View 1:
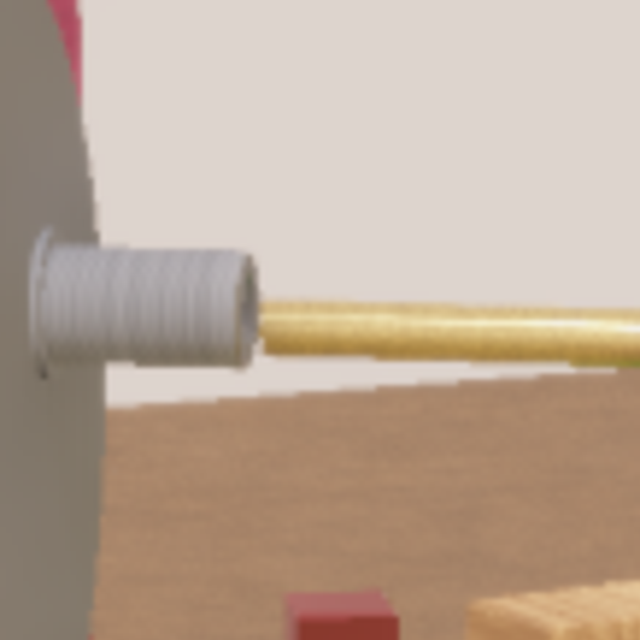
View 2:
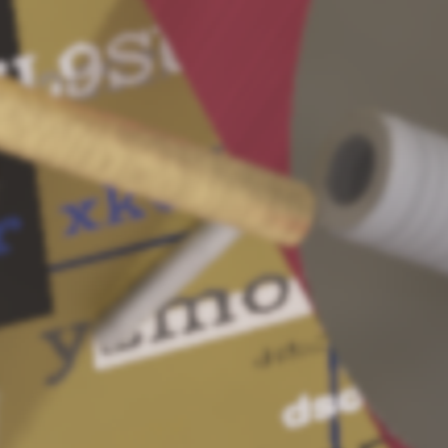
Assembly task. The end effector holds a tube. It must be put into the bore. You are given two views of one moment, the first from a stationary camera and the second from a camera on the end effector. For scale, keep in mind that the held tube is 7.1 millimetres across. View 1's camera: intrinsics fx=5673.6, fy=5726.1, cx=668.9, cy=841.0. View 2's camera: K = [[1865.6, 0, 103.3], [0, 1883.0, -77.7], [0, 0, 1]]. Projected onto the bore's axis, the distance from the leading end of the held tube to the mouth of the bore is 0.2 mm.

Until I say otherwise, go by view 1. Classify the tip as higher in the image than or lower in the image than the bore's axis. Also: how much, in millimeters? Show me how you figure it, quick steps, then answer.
Tip at [265, 327], bore at [248, 310]
Gap along the axis ≈ 0.2 mm
Pushed straight in, it lands at [264, 327]
Its miss has a component of 16.8 px toward the bottom of the picture
Scale that way ≈ 8.3 px/mm
Offset = 16.8 / 8.3 = 2.0 mm
Answer: 2.0 mm lower
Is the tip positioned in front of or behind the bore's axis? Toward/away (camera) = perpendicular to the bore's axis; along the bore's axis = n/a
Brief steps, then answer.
View 1: tip at [265, 327], bore at [248, 310]
View 2: tip at [294, 214], bore at [350, 170]
Let g be the gap along the axis, d the offset away from view 1's camera, and s the offset downward in view 1
s ≈ 2.0 mm
In view 1 it looks 2.1 mm out along the axis: 0.98 g + 0.21 d = 2.1
In view 2 it looks 6.8 mm across the axis (down is positive): 0.83 d - 0.55 s = 6.8
Solving: g = 0.1 mm, d = 9.5 mm
Answer: Behind
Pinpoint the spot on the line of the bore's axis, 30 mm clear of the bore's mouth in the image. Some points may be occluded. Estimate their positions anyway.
[492, 317]
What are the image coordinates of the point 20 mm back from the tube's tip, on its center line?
[425, 332]
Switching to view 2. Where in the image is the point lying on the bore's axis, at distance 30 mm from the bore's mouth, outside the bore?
[126, 87]
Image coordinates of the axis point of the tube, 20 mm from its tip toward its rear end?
[149, 163]
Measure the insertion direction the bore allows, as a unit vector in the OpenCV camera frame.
[0.82, 0.34, 0.46]
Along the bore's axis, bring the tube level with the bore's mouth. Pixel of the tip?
[295, 214]
